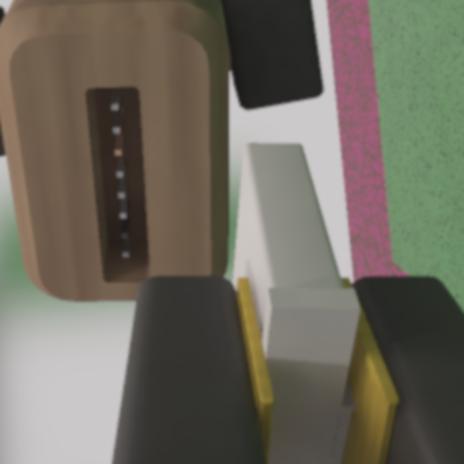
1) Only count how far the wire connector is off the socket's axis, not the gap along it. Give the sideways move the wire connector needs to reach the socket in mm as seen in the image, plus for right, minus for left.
-15 mm
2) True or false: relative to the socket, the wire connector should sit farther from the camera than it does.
True
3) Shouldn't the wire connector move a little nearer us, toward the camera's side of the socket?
No
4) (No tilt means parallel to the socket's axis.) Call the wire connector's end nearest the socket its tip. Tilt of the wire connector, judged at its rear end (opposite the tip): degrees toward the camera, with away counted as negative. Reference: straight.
-1.9°
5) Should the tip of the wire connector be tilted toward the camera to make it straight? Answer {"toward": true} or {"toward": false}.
{"toward": false}
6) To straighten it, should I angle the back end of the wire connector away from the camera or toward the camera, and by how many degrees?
Toward the camera, 1.9 degrees
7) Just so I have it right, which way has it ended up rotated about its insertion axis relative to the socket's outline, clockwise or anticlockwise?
Clockwise
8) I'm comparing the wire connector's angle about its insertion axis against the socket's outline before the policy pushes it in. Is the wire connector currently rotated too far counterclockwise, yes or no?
No.
